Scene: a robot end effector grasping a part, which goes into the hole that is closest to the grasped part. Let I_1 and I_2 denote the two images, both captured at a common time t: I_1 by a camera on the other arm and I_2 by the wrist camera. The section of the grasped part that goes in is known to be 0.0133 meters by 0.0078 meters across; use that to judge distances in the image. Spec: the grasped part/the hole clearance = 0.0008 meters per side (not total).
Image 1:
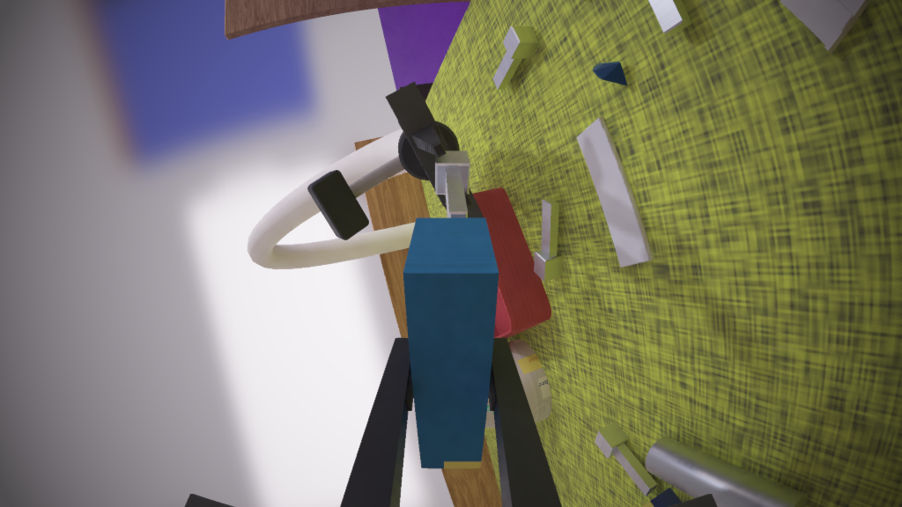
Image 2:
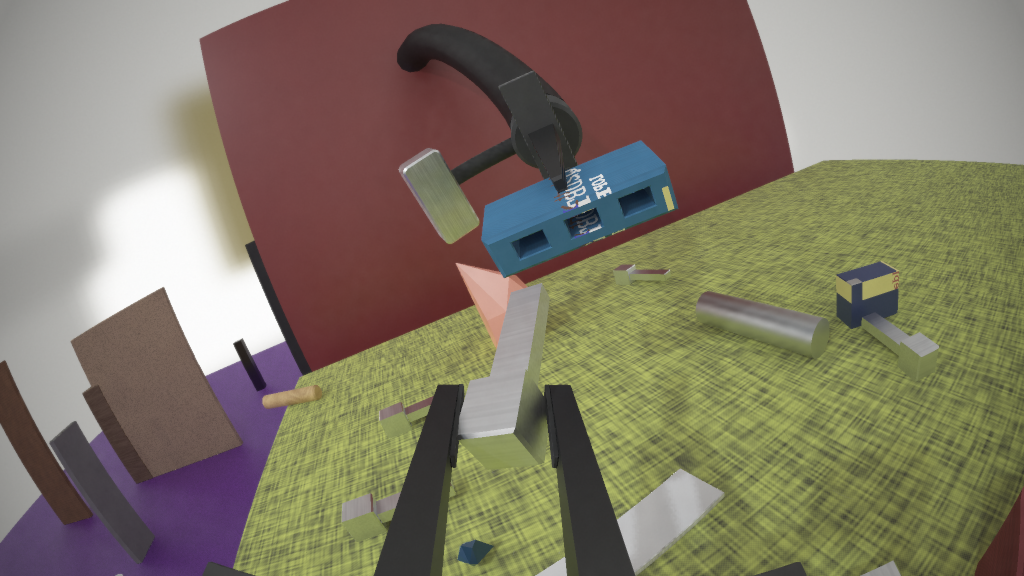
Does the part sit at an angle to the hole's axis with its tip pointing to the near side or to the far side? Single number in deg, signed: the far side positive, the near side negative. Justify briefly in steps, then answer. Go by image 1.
Tip at x=458, y=226
50 mm back along its center line: x=452, y=179
If it were straight, that would be at x=456, y=192
The difference has a component of 13.9 px to the near side
At about 1.75 px/mm, that's 13.9 / 1.75 = 7.9 mm
Its back end leans asin(7.9 / 50) = 9° that way, so its tip points to the far side
Answer: 9
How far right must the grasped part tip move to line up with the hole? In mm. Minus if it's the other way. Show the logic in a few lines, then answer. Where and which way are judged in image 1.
Tip at x=458, y=226, hole at x=448, y=266
Gap along the axis ≈ 29.7 mm
Pushed straight in, it lands at x=459, y=257
Its miss has a component of 10.9 px right
Scale that way ≈ 2.81 px/mm
Offset = 10.9 / 2.81 = 3.9 mm
Answer: -3.9
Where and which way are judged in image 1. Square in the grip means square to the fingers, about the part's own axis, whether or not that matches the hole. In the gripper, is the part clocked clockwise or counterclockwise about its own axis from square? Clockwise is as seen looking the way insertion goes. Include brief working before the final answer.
Across its tip, its midline runs from x=450, y=226 to x=465, y=226
Square in the fingers, that would run from x=451, y=229 to x=464, y=223
So it's rolled about 27° counterclockwise
Answer: Counterclockwise
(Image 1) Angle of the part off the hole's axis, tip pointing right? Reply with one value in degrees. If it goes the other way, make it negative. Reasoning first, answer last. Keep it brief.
Tip at x=458, y=226
50 mm back along its center line: x=452, y=179
If it were straight, that would be at x=456, y=192
The difference has a component of 3.8 px left
At about 1.82 px/mm, that's 3.8 / 1.82 = 2.1 mm
Its back end leans asin(2.1 / 50) = 2° that way, so its tip points right
Answer: 2
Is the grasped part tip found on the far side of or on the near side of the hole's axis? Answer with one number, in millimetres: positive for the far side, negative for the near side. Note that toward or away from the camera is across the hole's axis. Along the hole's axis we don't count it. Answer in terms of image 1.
-3.5
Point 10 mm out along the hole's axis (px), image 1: x=449, y=254
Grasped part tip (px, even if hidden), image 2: x=530, y=293
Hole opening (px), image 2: x=531, y=245
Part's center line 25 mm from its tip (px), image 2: x=522, y=337
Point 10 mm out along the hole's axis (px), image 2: x=532, y=256
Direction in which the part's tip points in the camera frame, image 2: [0.15, -0.60, 0.79]
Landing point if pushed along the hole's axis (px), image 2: x=527, y=254
